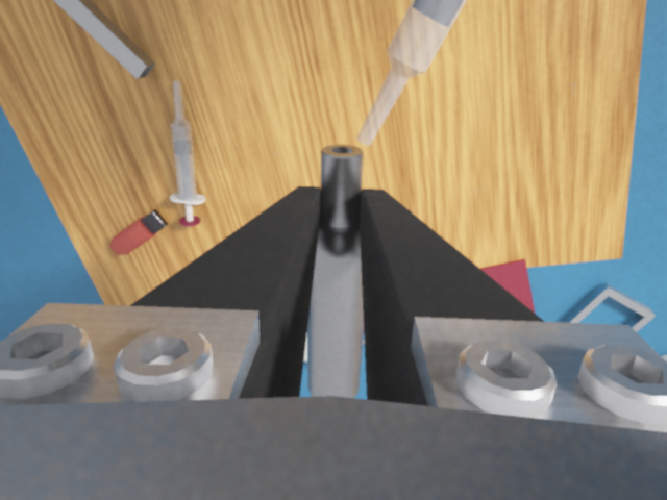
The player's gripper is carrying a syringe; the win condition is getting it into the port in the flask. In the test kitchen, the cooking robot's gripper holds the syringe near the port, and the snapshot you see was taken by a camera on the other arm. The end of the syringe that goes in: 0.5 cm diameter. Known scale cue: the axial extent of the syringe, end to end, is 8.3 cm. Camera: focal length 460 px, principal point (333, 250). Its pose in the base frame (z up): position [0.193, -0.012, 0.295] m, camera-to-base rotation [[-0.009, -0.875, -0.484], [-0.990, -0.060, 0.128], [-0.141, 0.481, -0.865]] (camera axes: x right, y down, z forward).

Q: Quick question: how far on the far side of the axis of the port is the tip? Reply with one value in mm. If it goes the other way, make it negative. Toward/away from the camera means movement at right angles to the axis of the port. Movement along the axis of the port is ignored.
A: -0.1

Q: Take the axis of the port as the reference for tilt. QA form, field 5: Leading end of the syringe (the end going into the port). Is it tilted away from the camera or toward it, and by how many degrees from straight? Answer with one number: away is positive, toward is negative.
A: 5°

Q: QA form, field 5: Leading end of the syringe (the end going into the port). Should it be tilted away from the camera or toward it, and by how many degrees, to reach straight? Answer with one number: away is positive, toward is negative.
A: -5°

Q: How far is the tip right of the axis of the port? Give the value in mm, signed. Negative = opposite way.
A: 5.5

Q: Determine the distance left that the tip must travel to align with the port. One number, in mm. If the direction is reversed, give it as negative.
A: 5.5

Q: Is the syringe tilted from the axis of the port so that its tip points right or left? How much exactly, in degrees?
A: Left, 24°

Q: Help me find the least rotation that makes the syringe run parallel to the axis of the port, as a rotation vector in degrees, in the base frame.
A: [0, 3, 24]

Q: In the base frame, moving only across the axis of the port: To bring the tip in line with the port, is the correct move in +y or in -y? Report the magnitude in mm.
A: +y, 5.5 mm

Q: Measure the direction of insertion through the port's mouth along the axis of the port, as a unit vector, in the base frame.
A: [-1.00, 0.04, -0.01]

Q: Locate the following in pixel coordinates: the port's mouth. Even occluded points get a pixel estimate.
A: (342, 150)

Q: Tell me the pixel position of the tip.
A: (363, 141)

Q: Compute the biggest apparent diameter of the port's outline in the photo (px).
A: 22 px

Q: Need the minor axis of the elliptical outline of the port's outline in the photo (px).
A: 7 px

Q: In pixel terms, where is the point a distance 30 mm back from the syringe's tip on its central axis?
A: (423, 28)

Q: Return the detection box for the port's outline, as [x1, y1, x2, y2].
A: [331, 146, 353, 153]

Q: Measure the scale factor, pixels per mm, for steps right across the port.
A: 3.7

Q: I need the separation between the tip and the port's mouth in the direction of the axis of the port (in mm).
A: 2.7 mm

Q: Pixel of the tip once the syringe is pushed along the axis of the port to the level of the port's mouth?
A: (362, 151)
